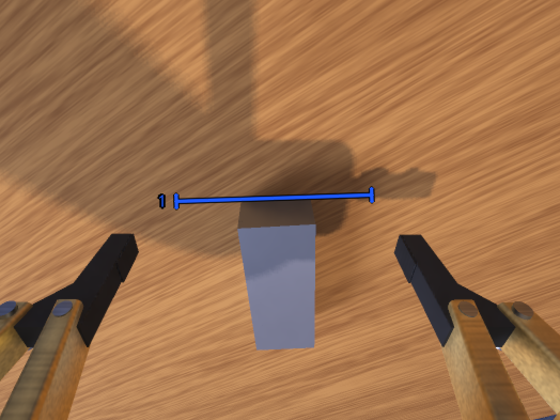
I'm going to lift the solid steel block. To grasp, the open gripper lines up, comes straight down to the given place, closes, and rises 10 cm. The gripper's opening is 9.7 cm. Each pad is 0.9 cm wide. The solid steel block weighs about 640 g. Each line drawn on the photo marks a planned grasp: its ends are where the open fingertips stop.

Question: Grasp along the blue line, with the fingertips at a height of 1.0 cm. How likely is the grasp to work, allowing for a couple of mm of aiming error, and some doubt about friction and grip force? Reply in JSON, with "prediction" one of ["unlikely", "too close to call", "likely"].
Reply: {"prediction": "unlikely"}
